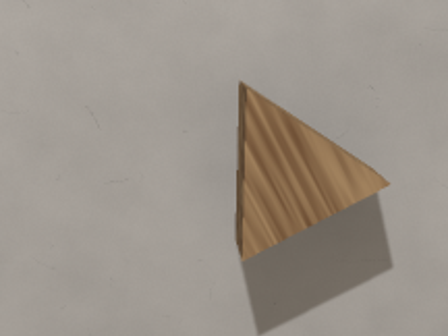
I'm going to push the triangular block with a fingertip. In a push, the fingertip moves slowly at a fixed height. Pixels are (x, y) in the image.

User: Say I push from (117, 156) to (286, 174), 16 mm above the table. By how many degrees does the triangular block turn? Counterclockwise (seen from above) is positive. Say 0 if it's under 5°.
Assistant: 0
